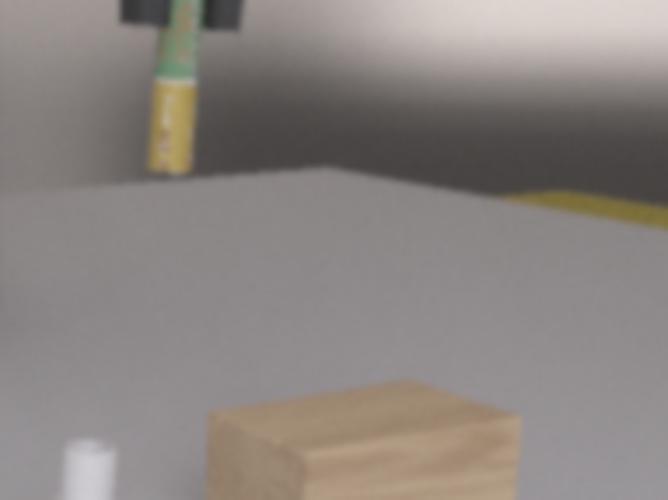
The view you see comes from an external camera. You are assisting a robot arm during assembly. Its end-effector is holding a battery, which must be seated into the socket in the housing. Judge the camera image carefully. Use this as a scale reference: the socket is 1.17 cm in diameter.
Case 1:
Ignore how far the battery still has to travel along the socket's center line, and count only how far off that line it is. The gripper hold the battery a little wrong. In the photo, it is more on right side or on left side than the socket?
Right side
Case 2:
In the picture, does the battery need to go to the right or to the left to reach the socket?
It needs to go to the left.
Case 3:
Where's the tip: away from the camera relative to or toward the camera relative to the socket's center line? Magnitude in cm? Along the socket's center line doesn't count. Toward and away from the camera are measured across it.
Hard to tell from this view: somewhere between 0.7 cm toward and 0.8 cm away. I'd look again from closer, or from another side.
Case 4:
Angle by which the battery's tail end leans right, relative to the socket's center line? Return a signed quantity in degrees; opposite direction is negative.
-0.3
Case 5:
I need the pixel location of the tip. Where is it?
[168, 170]
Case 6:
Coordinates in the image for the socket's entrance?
[90, 446]
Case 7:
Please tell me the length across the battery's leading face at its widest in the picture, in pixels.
40
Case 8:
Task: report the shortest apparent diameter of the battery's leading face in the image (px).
3
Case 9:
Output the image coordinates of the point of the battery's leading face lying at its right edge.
[188, 171]
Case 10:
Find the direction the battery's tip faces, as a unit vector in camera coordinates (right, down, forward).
[-0.06, 0.96, 0.28]
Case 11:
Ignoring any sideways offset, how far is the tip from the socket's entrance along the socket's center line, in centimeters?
7.2 cm
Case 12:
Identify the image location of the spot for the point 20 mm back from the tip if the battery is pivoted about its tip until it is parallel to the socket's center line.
[175, 87]
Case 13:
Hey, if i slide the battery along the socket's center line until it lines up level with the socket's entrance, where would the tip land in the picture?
[146, 448]
